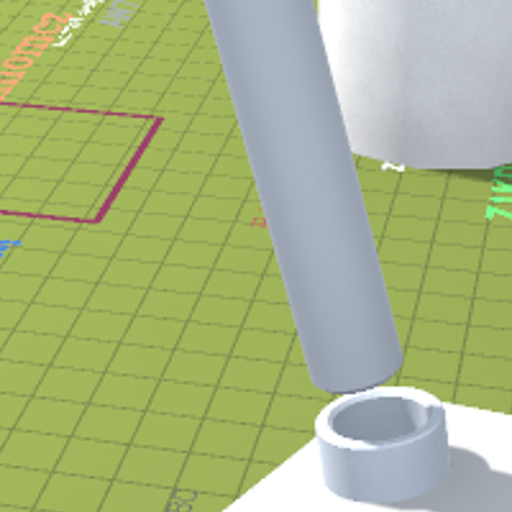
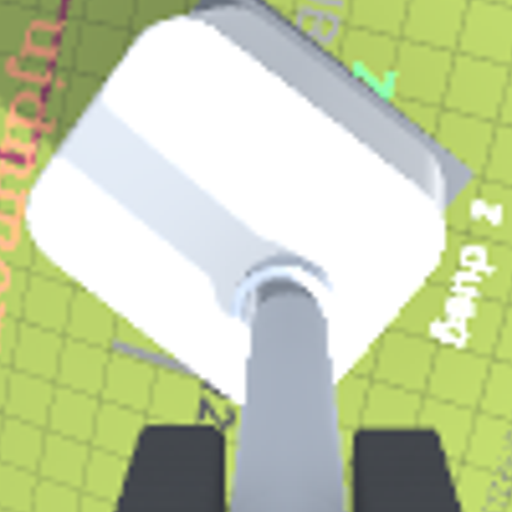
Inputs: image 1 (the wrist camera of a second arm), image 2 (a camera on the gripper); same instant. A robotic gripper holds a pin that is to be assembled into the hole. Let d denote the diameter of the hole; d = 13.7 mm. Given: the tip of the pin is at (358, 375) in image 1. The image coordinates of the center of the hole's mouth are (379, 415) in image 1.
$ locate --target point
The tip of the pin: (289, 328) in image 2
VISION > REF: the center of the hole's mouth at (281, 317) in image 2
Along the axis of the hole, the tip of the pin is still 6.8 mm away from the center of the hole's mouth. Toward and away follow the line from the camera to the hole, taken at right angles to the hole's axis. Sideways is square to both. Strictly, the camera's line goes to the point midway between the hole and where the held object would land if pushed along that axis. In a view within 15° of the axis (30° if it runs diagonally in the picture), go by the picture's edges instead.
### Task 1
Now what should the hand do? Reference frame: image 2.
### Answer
Tilt the pin's back end 6 degrees to the left and 3 degrees away from the viewer, pivoting on its tip. Shift the pin 1.9 mm to the left and 1.0 mm away from the viewer. Then slide it straight in.
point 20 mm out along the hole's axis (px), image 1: (363, 286)
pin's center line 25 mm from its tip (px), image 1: (315, 212)
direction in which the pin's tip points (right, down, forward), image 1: [0.27, 0.86, 0.43]
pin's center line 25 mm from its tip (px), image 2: (289, 378)
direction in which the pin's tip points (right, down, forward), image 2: [-0.01, -0.24, 0.97]
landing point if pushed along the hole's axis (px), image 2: (294, 317)
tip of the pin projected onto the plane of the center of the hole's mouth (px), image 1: (364, 417)
